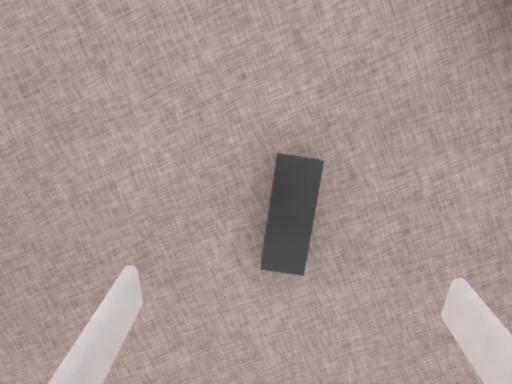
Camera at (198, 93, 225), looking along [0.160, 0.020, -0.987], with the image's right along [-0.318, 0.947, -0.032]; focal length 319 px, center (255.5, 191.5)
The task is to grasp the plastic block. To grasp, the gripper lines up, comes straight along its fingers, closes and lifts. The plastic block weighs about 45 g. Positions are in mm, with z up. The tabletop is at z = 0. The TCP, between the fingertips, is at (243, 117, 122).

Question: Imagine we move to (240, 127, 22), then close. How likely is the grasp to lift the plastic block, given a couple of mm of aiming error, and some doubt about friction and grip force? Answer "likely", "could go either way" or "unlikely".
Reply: could go either way
